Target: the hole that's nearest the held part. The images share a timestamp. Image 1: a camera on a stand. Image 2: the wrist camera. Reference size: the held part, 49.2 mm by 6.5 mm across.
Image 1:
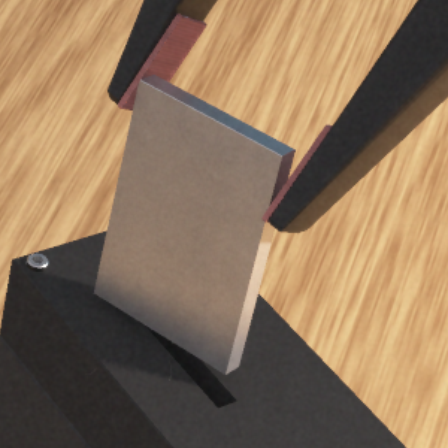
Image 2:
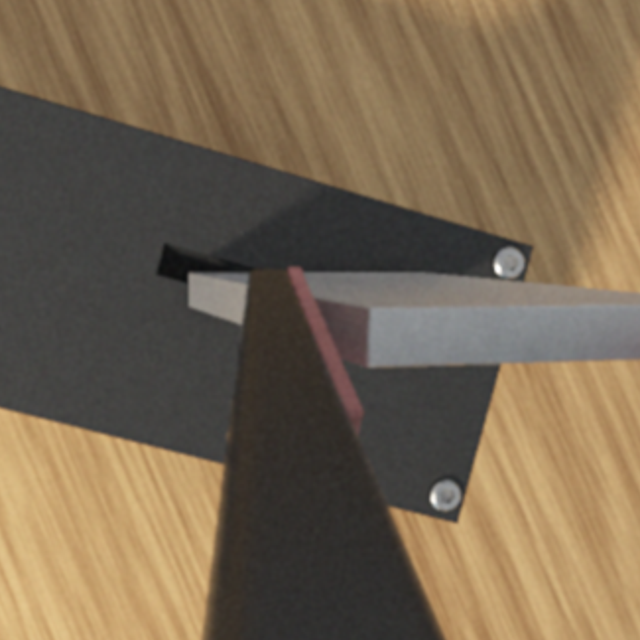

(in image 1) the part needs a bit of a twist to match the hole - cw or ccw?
cw
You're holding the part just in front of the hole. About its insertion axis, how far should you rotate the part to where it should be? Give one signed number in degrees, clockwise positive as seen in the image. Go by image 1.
+16°
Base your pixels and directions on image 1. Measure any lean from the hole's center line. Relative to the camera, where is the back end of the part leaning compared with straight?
Away from the camera
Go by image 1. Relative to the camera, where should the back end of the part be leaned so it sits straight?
Toward the camera
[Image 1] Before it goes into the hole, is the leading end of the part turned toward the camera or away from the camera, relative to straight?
toward
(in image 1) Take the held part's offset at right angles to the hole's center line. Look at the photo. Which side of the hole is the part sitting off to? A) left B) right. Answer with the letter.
A
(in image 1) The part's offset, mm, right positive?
-5 mm
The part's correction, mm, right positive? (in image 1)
5 mm
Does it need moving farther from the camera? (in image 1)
No.
